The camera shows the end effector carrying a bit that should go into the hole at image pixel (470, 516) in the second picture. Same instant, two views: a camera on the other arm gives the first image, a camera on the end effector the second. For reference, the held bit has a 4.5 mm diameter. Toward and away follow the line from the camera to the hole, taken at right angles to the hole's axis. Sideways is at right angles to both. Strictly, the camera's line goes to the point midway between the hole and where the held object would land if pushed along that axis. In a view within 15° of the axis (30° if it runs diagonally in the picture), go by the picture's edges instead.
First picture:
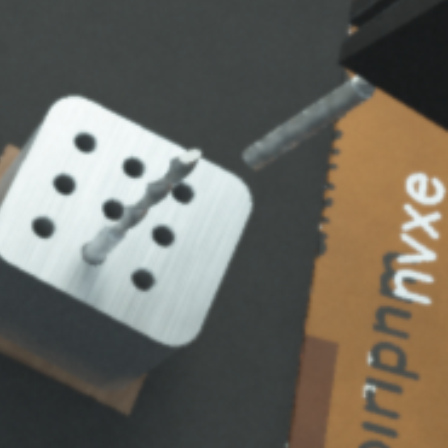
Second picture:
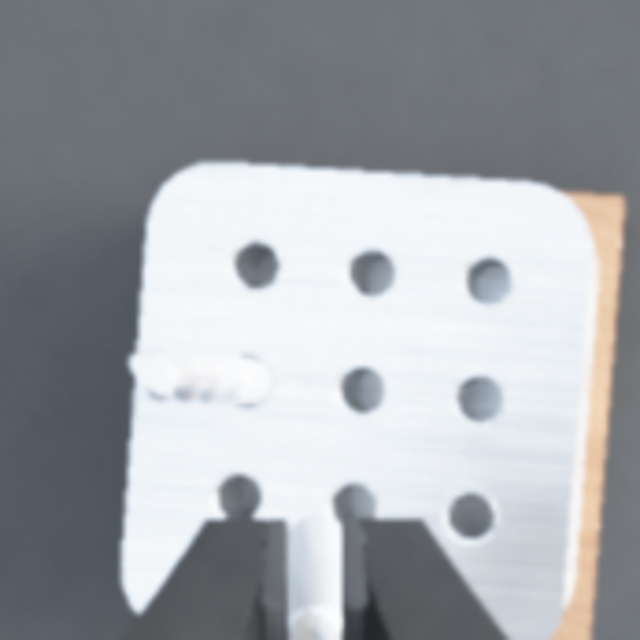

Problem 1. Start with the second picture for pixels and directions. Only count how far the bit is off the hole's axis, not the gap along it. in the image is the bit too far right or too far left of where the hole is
too far left

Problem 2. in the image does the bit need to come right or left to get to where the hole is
right

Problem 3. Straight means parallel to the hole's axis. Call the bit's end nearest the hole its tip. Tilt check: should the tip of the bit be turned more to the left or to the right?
right

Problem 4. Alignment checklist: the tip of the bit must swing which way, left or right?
right

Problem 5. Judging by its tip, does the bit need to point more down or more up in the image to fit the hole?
down

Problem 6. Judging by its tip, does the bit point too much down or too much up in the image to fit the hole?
up
